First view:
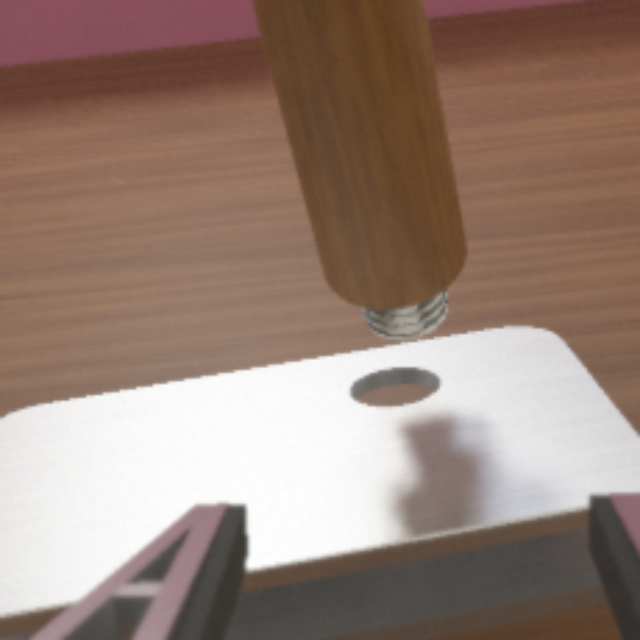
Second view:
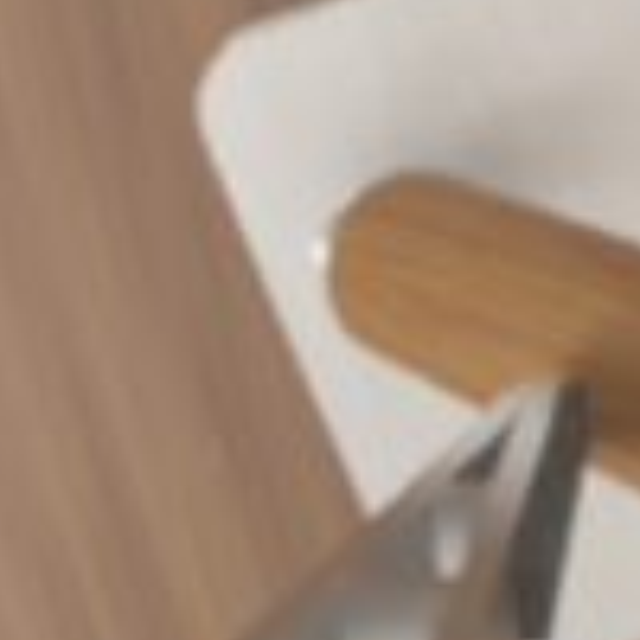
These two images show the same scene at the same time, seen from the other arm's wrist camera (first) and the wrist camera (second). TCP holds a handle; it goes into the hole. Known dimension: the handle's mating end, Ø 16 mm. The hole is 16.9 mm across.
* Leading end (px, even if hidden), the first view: (406, 309)
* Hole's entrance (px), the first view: (394, 386)
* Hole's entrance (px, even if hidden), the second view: (390, 240)
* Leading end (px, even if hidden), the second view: (366, 244)
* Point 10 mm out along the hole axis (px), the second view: (390, 258)
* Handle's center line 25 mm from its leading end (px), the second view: (455, 284)
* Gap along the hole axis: 14 mm
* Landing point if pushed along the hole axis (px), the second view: (368, 220)
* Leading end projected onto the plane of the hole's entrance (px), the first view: (414, 378)

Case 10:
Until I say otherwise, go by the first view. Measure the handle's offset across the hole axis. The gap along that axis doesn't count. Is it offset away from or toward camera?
Away

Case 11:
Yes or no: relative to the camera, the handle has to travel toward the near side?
Yes

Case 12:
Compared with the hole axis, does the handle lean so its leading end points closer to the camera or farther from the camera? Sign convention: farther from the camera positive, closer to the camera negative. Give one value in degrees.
25.9

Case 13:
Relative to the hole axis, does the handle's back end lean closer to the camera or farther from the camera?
Closer

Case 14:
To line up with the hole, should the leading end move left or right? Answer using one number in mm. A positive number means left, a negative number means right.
4

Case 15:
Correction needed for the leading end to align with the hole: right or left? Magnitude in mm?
4 mm left

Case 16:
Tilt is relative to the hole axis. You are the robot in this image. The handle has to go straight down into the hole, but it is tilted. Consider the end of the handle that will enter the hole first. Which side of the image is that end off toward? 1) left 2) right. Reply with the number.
2

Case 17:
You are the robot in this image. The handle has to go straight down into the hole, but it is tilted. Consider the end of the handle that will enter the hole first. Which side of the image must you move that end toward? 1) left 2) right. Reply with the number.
1

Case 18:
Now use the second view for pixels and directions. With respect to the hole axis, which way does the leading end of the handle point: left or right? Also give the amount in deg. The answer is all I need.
26.2° left
